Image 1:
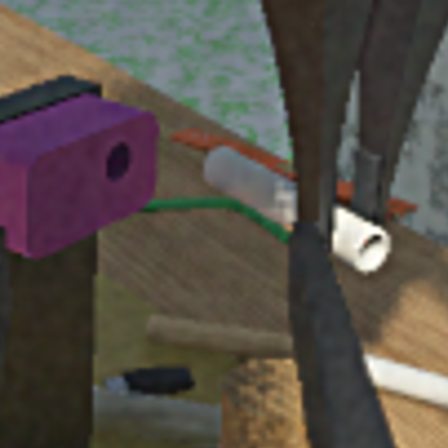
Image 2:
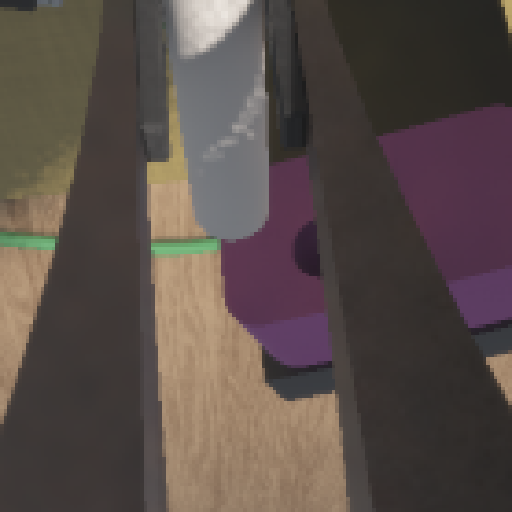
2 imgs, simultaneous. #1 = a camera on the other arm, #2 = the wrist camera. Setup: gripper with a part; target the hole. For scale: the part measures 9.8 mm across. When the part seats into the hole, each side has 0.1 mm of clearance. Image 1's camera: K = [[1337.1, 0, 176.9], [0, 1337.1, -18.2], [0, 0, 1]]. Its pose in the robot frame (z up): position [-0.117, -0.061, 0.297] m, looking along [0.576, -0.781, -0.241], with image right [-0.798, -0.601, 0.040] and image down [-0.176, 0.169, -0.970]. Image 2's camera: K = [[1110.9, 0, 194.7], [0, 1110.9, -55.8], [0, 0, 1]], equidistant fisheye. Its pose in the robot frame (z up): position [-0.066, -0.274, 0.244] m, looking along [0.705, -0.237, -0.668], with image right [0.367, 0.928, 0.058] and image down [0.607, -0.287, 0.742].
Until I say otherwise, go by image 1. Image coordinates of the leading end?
[219, 165]
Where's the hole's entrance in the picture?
[118, 162]
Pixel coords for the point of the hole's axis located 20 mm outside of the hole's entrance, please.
[182, 183]
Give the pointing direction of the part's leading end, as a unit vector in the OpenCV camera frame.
[-0.58, -0.23, 0.78]
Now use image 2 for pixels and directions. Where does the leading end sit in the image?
[231, 206]
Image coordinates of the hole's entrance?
[324, 246]
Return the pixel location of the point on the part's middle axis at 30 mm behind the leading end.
[218, 68]
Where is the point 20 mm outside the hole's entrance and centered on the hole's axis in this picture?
[283, 187]
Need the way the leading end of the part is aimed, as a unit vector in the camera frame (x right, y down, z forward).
[0.07, 0.67, 0.74]
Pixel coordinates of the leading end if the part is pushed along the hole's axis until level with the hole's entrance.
[294, 283]
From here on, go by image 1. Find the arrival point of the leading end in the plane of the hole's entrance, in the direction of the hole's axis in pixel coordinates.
[132, 138]
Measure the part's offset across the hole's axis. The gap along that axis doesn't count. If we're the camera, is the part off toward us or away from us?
away from us
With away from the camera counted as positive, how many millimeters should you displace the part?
-2.6 mm
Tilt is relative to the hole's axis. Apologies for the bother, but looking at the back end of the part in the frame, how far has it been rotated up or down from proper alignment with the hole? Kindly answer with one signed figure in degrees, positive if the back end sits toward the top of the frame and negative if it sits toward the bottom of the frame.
-8.3°
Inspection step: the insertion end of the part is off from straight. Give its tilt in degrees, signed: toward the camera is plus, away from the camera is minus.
-15.6°
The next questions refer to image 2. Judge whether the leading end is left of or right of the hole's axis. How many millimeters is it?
left, 5.0 mm
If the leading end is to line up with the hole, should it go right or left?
right
